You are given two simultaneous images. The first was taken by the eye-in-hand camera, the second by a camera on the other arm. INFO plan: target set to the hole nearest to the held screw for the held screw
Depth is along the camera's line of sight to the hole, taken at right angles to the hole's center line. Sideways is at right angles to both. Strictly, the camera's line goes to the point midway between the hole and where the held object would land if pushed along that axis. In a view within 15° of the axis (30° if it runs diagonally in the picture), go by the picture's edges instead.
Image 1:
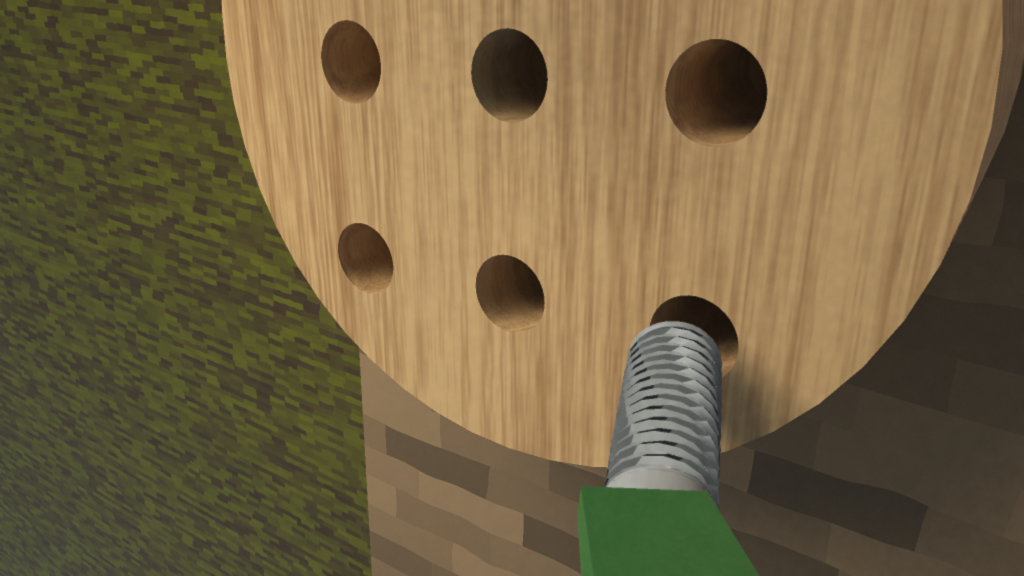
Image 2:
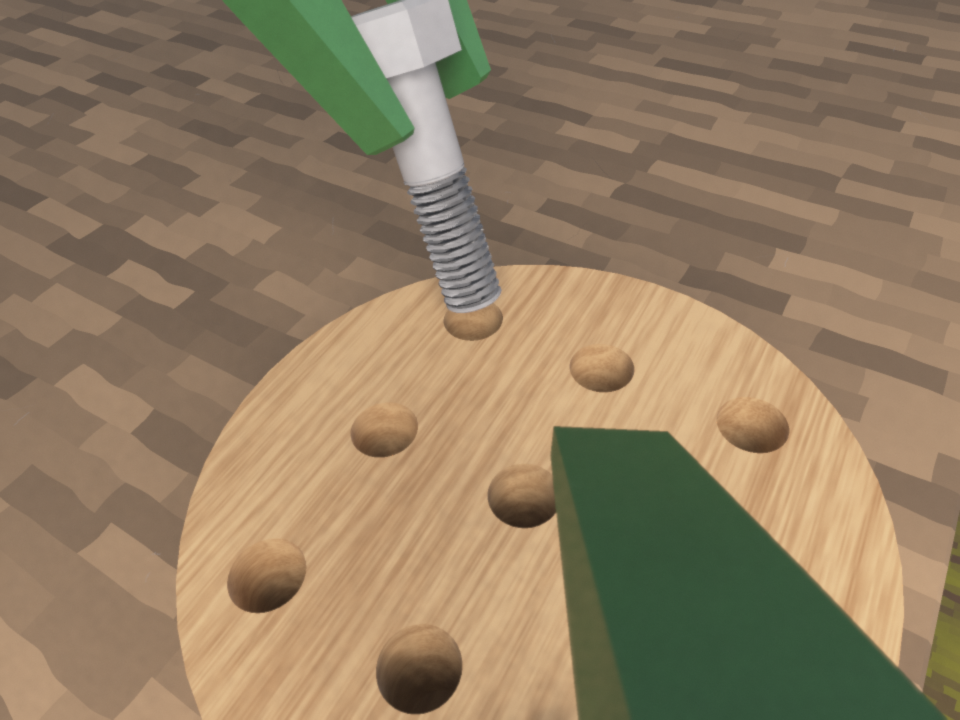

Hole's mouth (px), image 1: (692, 339)
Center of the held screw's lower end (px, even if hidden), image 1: (674, 357)
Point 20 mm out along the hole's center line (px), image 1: (655, 375)
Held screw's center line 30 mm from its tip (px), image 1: (665, 452)
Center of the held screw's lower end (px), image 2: (474, 299)
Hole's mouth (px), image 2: (473, 319)
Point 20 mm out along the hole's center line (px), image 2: (469, 275)
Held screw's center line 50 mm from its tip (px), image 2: (428, 155)
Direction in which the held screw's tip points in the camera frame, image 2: [0.27, 0.83, 0.48]
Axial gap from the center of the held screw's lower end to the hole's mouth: 8.7 mm
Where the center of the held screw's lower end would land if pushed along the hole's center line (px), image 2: (475, 317)
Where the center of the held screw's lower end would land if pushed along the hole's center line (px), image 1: (690, 343)
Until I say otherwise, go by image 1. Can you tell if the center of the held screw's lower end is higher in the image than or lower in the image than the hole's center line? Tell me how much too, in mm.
Lower, 0.1 mm
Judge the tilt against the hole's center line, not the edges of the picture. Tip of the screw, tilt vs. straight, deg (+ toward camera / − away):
-5°
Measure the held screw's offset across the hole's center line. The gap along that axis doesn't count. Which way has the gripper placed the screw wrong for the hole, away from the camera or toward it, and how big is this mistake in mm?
Away from the camera, 1.0 mm.
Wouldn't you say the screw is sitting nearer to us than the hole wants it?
No
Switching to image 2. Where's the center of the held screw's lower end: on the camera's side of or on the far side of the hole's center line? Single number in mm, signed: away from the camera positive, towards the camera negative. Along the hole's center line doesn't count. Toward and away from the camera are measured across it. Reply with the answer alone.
0.5
